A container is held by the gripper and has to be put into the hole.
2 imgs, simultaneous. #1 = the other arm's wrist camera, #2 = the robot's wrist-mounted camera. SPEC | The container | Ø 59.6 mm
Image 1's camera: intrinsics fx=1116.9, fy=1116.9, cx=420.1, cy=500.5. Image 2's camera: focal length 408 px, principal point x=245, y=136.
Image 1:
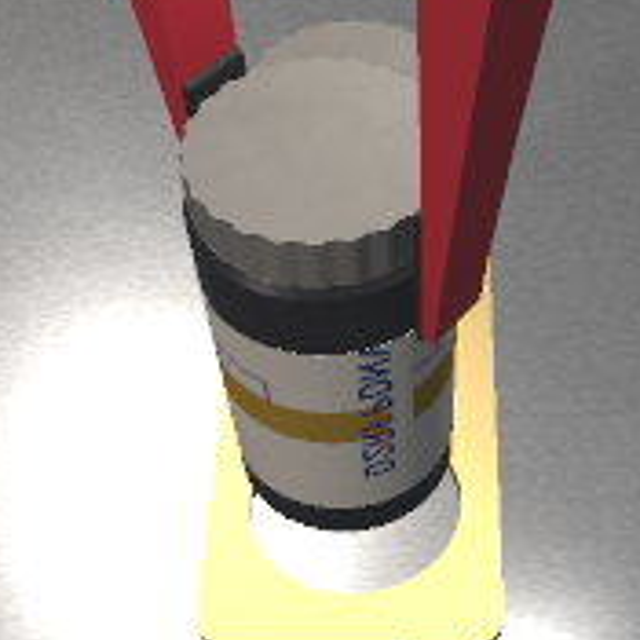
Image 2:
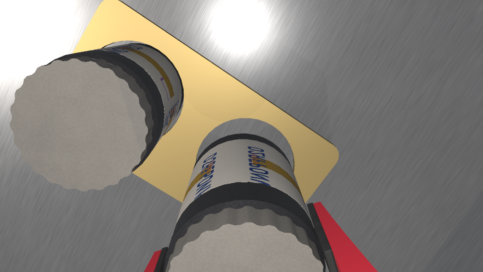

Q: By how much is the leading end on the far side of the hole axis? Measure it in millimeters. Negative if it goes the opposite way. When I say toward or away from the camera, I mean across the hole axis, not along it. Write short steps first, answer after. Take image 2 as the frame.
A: Image 2: leading end at x=242, y=181, hole at x=245, y=166
Image 1: leading end at x=347, y=445, hole at x=355, y=500
Let g be the gap along the axis, d the offset away from image 2's camera, and s the offset to the right in image 2
s ≈ -1.8 mm
In image 2 it looks 8.9 mm out along the axis: 0.33 g + 0.94 d + 0.01 s = 8.9
In image 1 it looks 15.6 mm out along the axis: 0.54 g - 0.41 d - 0.74 s = 15.6
Solving: g = 26.5 mm, d = 0.2 mm
=> +0.2
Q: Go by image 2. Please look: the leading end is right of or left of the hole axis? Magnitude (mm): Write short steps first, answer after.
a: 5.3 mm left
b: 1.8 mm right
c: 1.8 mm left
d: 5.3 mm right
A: Leading end at x=242, y=181, hole at x=245, y=166
Gap along the axis ≈ 26.5 mm
Pushed straight in, it lands at x=242, y=166
Its miss has a component of 2.8 px left
Scale that way ≈ 1.54 px/mm
Offset = 2.8 / 1.54 = 1.8 mm
=> c
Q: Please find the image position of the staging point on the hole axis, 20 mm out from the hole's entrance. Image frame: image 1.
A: x=352, y=462
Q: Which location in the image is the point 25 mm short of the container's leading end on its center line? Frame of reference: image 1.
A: x=341, y=391
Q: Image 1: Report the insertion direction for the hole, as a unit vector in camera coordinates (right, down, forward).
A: [0.00, 0.54, 0.84]
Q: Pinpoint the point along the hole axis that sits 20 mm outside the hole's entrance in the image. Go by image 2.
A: x=245, y=177
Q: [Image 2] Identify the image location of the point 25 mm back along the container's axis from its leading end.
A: x=243, y=199
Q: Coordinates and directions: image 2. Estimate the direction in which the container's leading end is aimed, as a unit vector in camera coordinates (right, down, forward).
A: [-0.02, -0.26, 0.96]
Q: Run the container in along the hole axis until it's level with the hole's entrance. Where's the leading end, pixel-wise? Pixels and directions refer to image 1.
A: x=352, y=496
